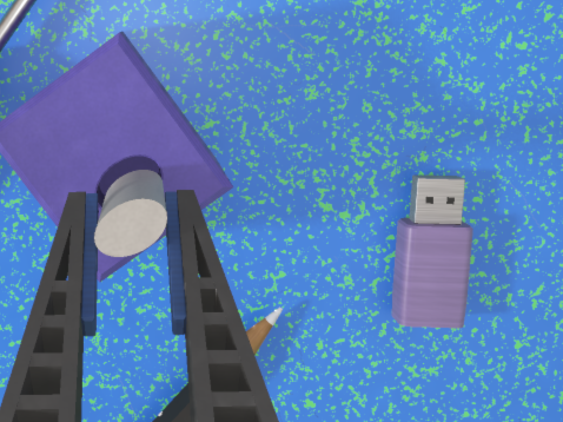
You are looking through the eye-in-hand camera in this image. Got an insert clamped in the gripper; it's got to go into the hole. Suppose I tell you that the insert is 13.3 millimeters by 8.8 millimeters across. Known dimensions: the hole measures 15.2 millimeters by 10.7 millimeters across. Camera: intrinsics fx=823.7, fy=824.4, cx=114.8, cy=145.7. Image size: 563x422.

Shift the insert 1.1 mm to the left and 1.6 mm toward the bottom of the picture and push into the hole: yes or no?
No. That move goes the wrong way. Twist the insert 7 degrees anticlockwise, as seen from its rear end. Shift the insert 1.1 mm to the left and 1.6 mm toward the top of the picture. Then slide it straight in.
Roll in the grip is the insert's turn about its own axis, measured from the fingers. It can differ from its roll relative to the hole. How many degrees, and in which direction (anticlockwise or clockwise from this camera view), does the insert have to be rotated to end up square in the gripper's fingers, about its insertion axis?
28°, clockwise
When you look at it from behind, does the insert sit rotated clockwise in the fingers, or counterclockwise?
counterclockwise
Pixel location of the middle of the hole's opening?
x=128, y=185
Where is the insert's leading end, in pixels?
x=133, y=193
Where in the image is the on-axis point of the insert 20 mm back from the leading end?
x=132, y=211
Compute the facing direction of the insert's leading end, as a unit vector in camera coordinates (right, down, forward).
[0.04, -0.11, 0.99]
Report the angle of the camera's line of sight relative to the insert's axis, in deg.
10
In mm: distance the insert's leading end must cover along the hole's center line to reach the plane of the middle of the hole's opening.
Hard to tell from nearly end-on: about 0 to 15 mm. A side view would help.
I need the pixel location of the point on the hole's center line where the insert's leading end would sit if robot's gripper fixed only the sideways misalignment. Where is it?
x=128, y=185
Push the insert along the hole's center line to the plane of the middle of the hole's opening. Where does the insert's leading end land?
x=133, y=192
